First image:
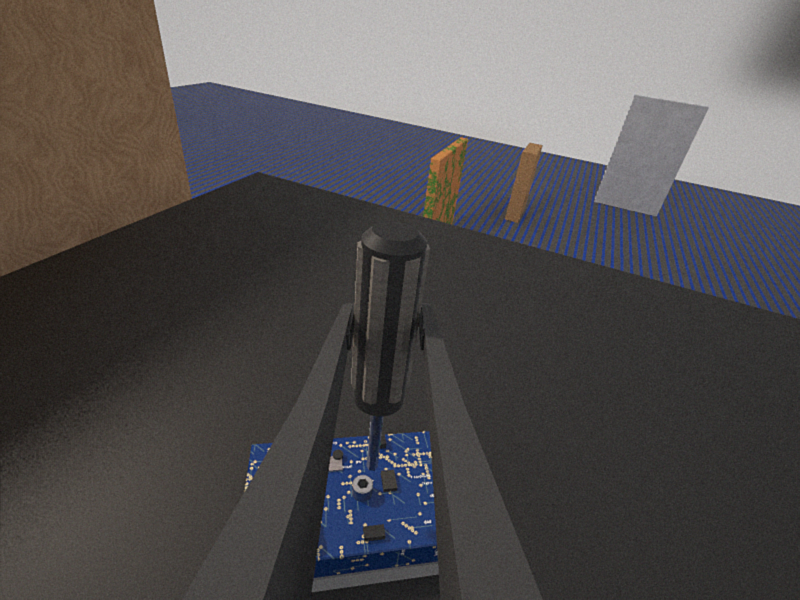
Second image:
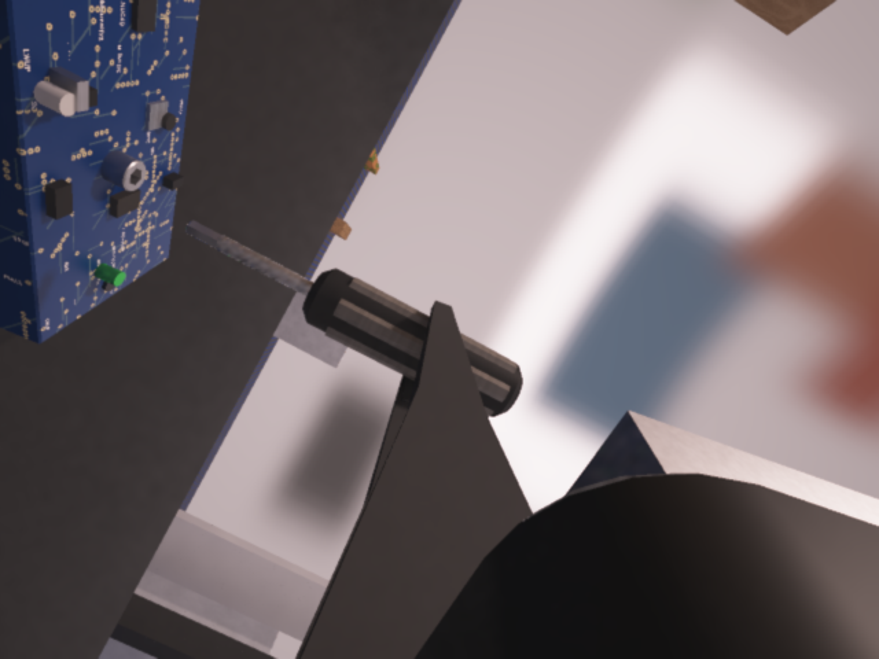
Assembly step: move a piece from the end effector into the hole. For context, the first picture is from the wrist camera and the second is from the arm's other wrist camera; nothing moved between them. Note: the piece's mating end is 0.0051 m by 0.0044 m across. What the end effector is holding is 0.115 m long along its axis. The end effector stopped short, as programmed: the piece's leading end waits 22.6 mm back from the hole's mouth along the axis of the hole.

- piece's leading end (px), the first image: (372, 466)
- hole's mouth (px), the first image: (362, 483)
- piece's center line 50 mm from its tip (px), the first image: (379, 386)
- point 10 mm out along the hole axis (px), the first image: (363, 470)
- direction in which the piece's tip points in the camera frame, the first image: [-0.10, 0.83, 0.55]
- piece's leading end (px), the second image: (190, 226)
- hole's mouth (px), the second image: (135, 176)
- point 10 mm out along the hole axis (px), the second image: (167, 192)
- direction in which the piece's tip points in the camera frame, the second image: [-0.88, -0.46, -0.11]
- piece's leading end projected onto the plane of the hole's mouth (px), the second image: (116, 191)
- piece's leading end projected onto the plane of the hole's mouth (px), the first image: (369, 497)

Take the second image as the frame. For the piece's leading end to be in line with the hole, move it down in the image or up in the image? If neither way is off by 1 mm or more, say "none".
up

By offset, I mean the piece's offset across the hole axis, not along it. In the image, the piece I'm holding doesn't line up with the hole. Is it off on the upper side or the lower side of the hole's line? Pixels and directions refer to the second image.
lower

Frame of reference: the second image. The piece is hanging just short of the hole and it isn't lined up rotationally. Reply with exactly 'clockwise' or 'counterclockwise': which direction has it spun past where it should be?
clockwise

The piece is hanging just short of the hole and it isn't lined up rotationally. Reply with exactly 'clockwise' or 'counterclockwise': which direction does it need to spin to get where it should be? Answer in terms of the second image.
counterclockwise

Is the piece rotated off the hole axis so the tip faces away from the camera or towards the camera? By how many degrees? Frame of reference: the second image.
away, 2°

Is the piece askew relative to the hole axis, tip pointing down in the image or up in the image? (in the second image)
up

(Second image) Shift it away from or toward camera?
Away

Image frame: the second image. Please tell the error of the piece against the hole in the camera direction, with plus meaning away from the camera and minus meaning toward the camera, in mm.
-5 mm
